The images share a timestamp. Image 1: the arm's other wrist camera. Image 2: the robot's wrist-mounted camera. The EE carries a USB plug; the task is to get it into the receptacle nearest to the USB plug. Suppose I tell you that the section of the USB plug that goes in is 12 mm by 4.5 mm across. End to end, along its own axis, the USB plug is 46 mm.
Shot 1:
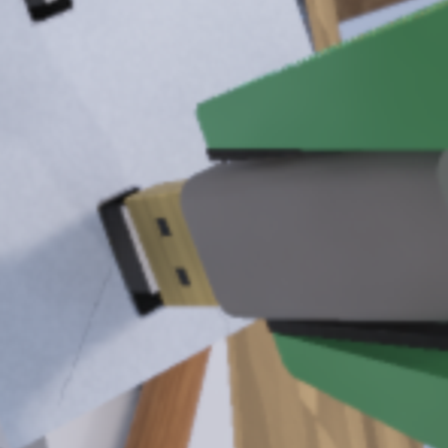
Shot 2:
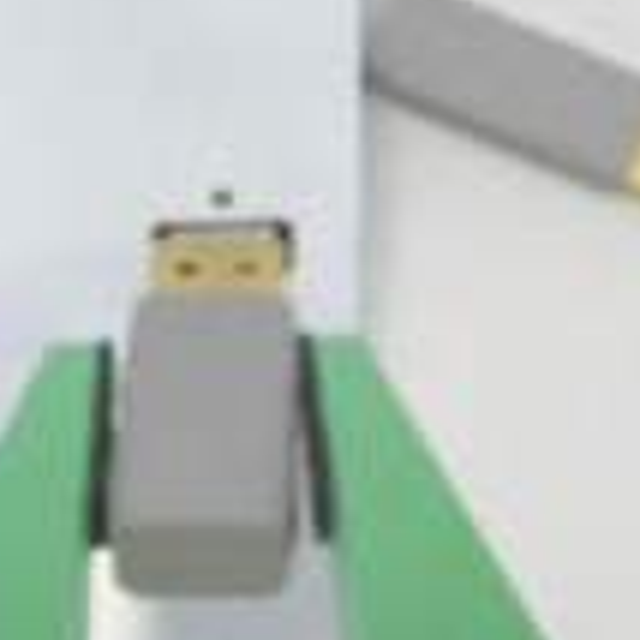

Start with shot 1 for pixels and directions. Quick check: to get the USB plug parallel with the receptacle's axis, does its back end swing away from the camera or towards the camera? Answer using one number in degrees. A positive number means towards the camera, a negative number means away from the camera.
-1
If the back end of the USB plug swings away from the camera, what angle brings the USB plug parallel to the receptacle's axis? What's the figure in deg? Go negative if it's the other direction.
1
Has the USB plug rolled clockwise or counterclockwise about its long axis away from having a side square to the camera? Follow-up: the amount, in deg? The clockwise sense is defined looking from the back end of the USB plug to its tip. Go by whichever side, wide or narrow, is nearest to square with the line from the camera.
Counterclockwise, 20 deg
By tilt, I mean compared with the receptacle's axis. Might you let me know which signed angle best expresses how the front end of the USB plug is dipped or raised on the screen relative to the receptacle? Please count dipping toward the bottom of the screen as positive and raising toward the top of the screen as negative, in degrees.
+3°
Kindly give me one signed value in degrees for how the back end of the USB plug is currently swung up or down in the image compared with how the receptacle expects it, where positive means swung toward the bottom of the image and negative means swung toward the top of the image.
-3°
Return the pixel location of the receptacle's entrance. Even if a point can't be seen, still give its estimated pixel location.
(139, 251)
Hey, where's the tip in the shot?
(161, 245)
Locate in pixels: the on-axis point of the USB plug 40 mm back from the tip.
(435, 225)
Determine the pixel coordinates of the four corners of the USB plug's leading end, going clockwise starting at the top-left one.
(122, 199), (157, 182), (199, 290), (164, 308)
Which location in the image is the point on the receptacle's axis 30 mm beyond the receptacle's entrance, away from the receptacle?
(325, 256)
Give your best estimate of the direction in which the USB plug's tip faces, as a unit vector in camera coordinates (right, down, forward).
[-0.41, 0.05, 0.91]
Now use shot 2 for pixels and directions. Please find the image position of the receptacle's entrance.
(223, 248)
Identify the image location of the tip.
(218, 260)
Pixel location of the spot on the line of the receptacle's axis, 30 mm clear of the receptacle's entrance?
(231, 423)
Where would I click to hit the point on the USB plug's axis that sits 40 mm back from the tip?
(202, 515)
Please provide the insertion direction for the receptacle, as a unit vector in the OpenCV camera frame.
[-0.03, -0.40, 0.92]
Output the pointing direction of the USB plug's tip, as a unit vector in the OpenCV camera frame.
[0.02, -0.40, 0.92]
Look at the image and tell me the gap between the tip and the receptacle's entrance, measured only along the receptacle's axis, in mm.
4 mm
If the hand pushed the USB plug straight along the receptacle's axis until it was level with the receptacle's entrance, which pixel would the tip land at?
(217, 242)
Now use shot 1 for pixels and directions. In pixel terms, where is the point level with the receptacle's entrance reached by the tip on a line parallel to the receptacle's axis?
(142, 245)
